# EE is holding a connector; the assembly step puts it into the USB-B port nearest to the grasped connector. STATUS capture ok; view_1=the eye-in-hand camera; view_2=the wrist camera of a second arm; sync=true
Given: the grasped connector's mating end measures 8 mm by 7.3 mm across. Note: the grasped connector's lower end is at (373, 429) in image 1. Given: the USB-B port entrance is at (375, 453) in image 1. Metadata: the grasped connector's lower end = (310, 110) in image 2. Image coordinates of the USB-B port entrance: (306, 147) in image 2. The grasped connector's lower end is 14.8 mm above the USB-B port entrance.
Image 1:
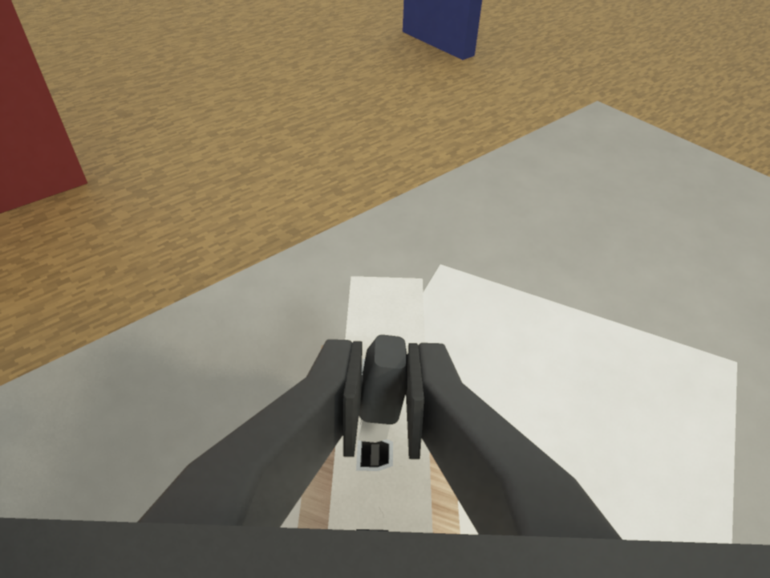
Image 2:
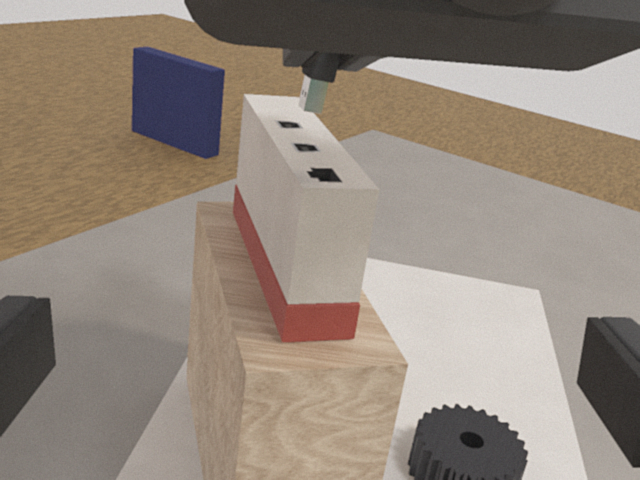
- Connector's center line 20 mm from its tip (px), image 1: (383, 380)
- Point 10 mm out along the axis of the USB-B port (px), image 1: (375, 434)
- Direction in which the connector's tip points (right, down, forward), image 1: [-0.14, 0.74, 0.66]
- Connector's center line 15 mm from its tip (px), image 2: (319, 69)
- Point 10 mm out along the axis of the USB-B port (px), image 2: (309, 122)
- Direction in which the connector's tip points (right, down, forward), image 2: [-0.22, 0.91, 0.34]
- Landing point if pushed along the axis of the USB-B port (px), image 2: (305, 148)
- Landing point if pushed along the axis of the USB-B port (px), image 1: (372, 457)
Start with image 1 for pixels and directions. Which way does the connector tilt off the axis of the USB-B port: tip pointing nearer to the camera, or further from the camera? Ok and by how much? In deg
3° nearer
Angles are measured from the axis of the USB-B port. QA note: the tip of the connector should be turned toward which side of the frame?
Right
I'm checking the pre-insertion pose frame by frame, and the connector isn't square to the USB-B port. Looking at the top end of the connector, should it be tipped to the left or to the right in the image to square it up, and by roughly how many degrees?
To the left, about 7°
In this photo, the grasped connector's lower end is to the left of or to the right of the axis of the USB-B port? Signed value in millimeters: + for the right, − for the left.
-0.7
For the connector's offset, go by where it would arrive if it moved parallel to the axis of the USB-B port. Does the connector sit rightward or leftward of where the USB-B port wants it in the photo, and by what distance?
Leftward, 0.7 mm
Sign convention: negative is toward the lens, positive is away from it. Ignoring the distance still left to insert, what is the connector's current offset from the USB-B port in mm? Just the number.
-1.3
